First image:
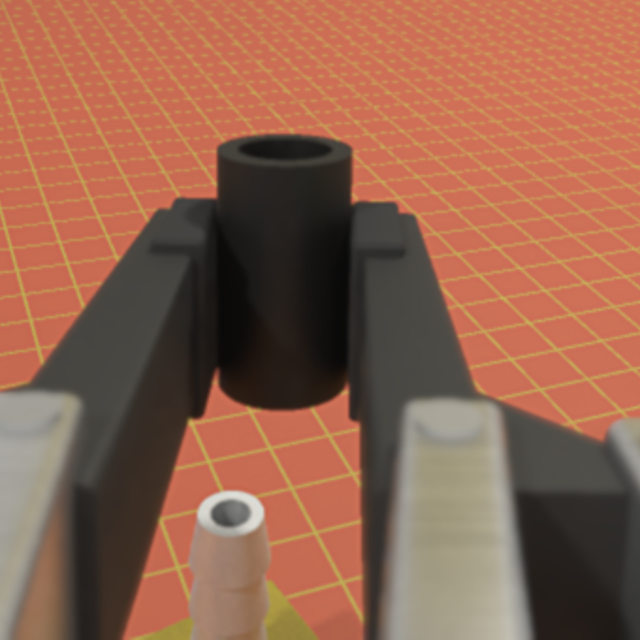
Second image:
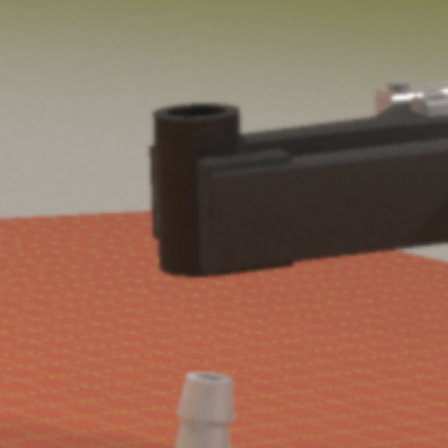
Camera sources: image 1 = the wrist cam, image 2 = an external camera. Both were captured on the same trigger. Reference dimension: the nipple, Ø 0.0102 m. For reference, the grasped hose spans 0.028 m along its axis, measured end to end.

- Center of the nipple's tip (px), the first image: (230, 513)
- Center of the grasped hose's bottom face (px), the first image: (282, 382)
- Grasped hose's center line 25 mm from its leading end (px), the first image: (284, 174)
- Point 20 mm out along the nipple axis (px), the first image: (233, 373)
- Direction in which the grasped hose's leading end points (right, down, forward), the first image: [-0.02, 0.97, 0.22]
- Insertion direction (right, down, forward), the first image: [-0.06, 0.93, 0.36]
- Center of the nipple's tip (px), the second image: (209, 377)
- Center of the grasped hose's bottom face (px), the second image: (201, 267)
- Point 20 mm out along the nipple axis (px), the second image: (220, 264)
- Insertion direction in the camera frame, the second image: [-0.08, 0.98, 0.17]
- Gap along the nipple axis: 0.018 m
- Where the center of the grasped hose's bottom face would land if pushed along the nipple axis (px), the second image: (192, 370)
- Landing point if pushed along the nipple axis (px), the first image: (278, 509)
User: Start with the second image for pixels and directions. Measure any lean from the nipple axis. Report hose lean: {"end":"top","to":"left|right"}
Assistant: {"end":"top","to":"left"}
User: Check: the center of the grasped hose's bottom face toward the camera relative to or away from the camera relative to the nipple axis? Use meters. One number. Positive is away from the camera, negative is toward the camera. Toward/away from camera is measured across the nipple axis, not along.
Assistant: 0.005
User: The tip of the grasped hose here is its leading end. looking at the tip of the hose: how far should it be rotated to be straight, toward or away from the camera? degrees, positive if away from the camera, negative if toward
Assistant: -5°
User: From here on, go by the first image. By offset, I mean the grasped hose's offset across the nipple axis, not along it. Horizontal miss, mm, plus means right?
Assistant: 6 mm
